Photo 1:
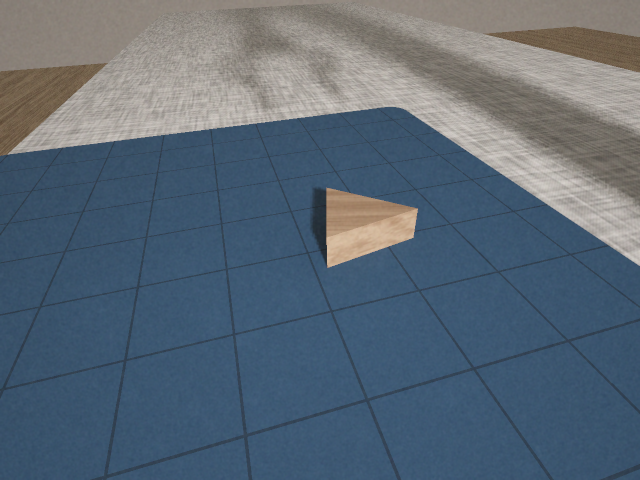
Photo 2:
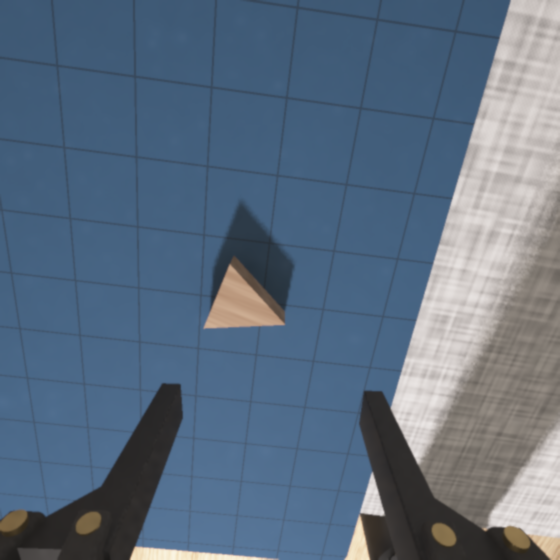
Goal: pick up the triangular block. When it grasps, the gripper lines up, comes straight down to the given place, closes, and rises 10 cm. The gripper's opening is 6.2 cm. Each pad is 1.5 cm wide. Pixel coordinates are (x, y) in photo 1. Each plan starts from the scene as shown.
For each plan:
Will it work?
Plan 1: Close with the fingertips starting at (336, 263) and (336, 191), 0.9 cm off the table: Yes
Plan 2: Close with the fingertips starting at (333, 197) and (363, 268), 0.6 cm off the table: Yes
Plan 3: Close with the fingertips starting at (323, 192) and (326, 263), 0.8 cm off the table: Yes
